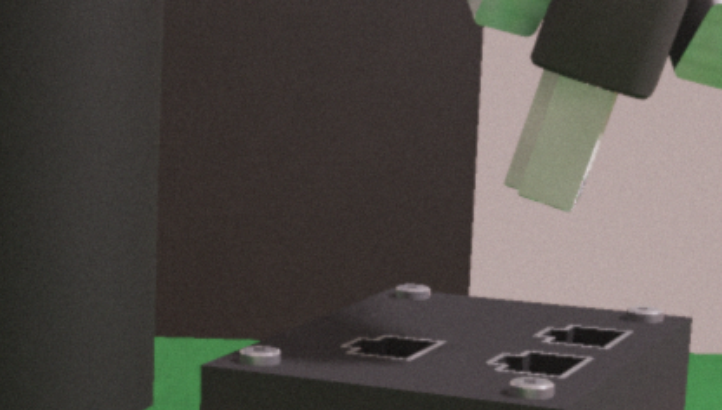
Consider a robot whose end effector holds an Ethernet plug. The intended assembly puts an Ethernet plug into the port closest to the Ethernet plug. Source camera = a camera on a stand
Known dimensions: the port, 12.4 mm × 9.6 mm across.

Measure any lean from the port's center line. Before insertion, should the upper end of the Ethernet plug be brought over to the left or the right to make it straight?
left
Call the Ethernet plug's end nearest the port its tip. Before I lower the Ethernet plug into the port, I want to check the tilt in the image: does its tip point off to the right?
No
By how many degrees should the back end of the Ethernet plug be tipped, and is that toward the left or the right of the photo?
16°, toward the left.
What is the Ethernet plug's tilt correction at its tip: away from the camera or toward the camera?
The tip needs 4° toward the camera.
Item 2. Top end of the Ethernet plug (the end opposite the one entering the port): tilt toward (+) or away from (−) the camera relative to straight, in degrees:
4°
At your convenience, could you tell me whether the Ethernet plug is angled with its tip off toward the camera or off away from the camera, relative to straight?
Away
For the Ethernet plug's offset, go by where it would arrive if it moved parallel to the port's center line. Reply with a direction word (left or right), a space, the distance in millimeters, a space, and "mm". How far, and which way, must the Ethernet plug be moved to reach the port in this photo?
right 0.8 mm
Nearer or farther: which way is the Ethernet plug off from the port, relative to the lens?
Nearer
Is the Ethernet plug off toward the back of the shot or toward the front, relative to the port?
Toward the front
